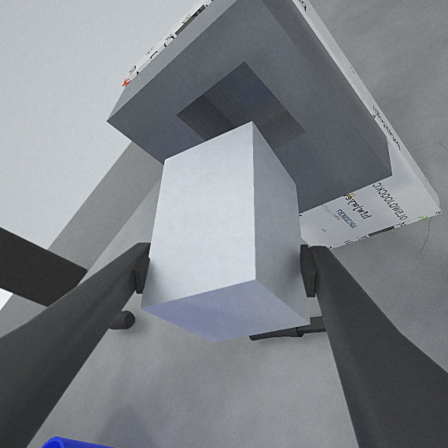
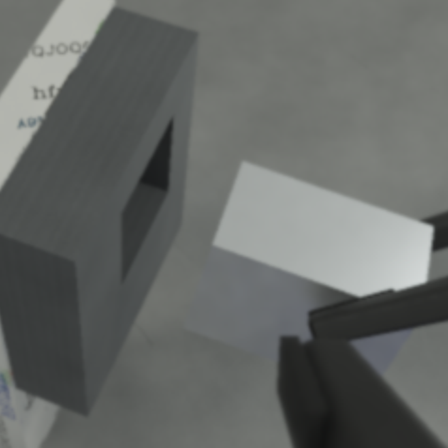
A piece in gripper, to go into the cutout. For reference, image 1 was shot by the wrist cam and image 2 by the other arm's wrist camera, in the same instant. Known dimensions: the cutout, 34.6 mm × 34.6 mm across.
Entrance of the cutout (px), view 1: (241, 123)
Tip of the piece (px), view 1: (233, 172)
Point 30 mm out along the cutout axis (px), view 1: (228, 182)
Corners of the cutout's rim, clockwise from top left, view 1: (176, 115), (244, 61), (306, 132), (238, 170)
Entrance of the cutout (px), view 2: (146, 201)
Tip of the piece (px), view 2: (212, 245)
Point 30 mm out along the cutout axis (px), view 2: (252, 238)
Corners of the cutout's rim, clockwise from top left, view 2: (173, 113), (168, 191), (121, 285), (121, 213)
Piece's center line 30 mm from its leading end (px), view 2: (320, 282)
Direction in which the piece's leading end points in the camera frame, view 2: [-0.94, -0.34, 0.06]
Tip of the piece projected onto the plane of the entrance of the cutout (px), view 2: (141, 219)
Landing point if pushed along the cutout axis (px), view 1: (241, 134)

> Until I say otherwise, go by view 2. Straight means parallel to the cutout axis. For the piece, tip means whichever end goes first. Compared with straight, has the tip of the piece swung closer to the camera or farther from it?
closer

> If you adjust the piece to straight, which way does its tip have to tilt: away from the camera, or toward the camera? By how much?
Away from the camera, 8 degrees

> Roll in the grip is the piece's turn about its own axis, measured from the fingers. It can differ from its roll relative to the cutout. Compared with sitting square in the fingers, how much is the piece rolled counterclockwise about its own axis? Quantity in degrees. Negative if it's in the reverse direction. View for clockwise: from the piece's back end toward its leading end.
+28

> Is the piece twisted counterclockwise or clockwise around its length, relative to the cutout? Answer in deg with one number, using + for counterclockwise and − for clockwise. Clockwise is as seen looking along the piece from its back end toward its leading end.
-13

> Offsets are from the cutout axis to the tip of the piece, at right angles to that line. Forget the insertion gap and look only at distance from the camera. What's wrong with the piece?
Too far from the camera.

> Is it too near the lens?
No

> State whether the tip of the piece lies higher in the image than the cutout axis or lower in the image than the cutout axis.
Lower
